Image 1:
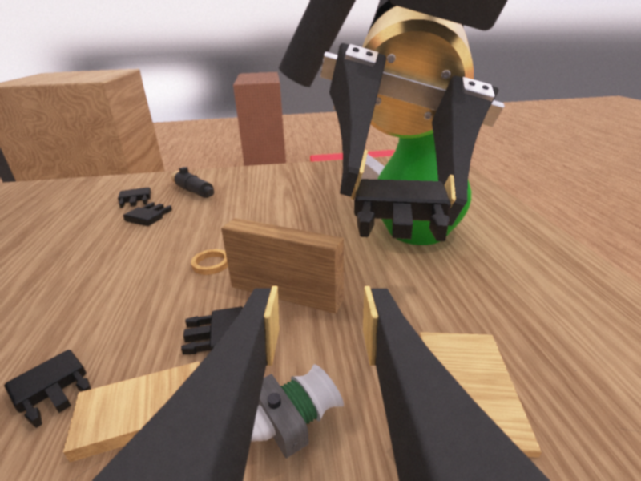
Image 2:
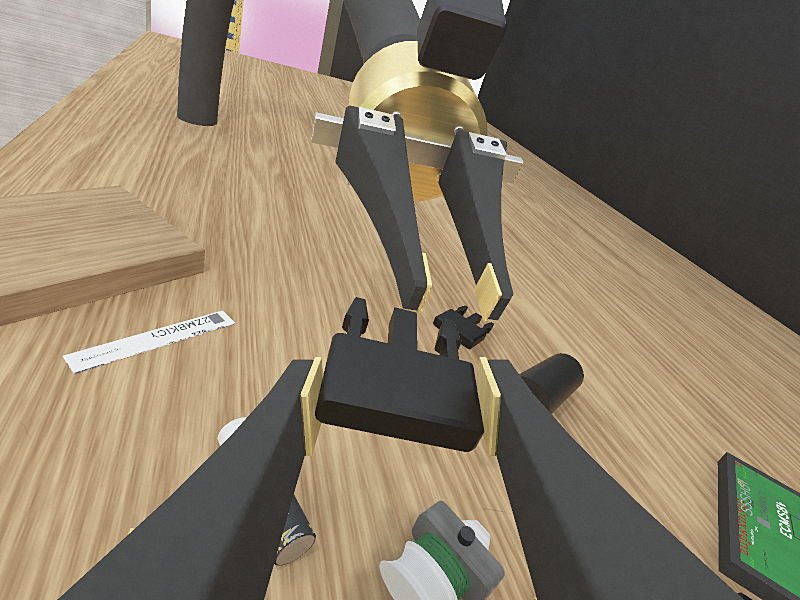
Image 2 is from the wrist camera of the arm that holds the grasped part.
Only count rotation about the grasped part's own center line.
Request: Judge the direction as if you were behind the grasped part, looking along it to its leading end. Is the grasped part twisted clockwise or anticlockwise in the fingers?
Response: Clockwise

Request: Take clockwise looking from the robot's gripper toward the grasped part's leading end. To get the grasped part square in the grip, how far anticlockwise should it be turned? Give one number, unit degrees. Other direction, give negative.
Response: 16

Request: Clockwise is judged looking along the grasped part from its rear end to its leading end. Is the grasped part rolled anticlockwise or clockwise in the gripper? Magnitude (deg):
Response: Clockwise, 16°

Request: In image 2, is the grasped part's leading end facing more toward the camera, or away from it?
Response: Away
